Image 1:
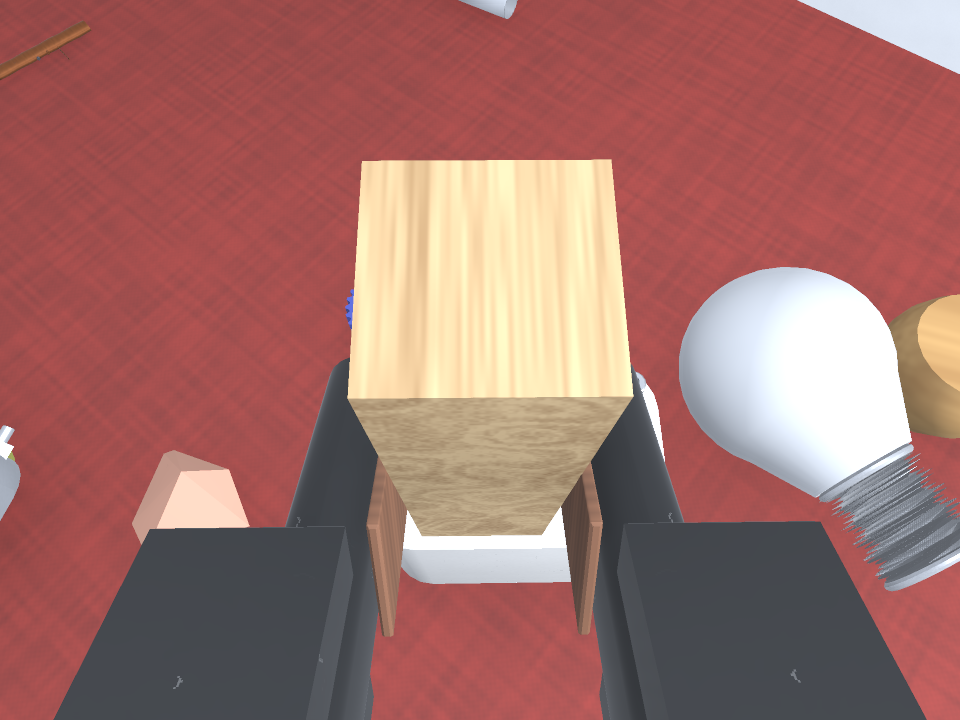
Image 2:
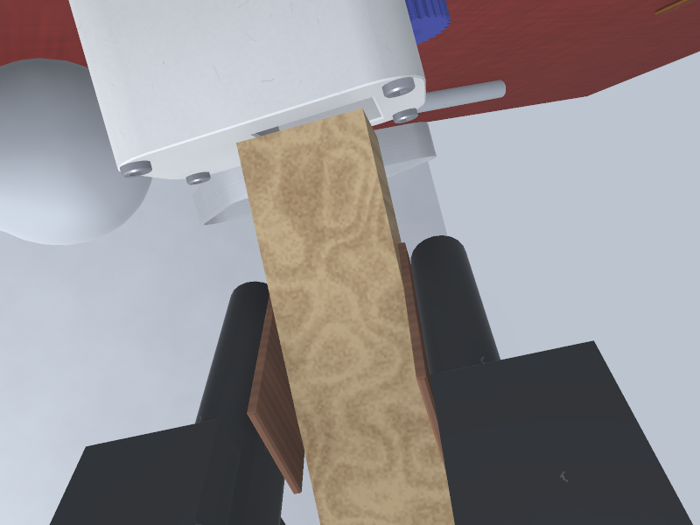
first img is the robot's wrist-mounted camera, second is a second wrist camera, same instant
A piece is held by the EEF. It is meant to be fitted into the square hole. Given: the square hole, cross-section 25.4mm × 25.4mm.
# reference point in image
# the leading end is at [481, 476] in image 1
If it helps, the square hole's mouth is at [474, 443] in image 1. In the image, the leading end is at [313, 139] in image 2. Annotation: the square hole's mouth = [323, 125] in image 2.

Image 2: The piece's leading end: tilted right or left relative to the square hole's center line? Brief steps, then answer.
Leading end at [313, 139]
50 mm back along its center line: [365, 373]
If it were straight, that would be at [375, 367]
The difference has a component of 10.4 px left
At about 4.75 px/mm, that's 10.4 / 4.75 = 2.2 mm
Its back end leans asin(2.2 / 50) = 3° that way, so its leading end points right
Answer: Right

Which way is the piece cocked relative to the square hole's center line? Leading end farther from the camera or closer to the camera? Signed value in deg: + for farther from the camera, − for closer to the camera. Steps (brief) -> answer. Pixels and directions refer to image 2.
If it were straight, the piece would be seen about 80° from end-on
It's seen about 75° from end-on
Its back end leans 80 - 75 = 5° closer to the camera, so its leading end points farther from the camera
Answer: 5

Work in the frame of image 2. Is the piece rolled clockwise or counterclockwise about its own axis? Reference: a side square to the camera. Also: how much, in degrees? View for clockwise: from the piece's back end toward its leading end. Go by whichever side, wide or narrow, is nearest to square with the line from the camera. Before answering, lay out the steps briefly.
Across its leading end, its midline runs from [257, 154] to [370, 124]
Square to the camera, that would run from [254, 152] to [371, 127]
So it's rolled about 10° counterclockwise
Answer: Counterclockwise, 10°

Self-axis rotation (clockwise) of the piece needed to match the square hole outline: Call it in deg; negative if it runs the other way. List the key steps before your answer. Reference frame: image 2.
Across its leading end, its midline runs from [257, 154] to [370, 124]
Matched to the square hole, that would run from [257, 154] to [370, 124]
So it's rolled about 0°
Answer: 0

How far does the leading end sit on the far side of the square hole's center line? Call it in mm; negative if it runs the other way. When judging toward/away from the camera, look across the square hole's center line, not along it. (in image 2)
-8.6

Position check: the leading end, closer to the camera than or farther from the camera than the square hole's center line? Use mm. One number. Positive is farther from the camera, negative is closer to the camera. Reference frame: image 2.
-8.6

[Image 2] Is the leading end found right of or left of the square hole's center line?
Left

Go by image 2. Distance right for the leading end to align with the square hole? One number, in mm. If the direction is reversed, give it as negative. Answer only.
2.9
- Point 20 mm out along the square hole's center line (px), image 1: [470, 409]
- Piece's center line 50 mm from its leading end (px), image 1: [483, 406]
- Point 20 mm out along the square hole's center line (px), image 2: [346, 212]
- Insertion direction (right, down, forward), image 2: [-0.26, -0.96, -0.05]
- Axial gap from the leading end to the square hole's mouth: 3.9 mm
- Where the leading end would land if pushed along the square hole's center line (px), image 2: [308, 121]
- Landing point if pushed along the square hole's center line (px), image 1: [481, 481]

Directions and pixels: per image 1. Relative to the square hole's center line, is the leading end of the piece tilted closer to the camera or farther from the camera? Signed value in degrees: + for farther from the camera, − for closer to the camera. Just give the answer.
5

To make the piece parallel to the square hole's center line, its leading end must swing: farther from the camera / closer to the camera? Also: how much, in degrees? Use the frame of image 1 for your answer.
Closer, 5°
